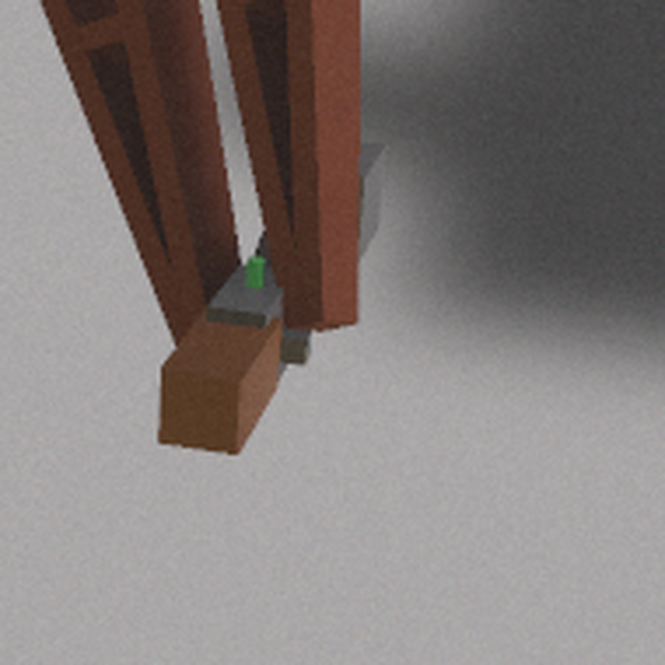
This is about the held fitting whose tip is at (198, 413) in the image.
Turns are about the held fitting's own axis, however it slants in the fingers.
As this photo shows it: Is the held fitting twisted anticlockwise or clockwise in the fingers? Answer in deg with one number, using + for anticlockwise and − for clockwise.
-22.1

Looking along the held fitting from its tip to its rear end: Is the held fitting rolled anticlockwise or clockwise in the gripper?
clockwise

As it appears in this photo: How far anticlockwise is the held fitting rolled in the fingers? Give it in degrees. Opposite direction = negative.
-22.1
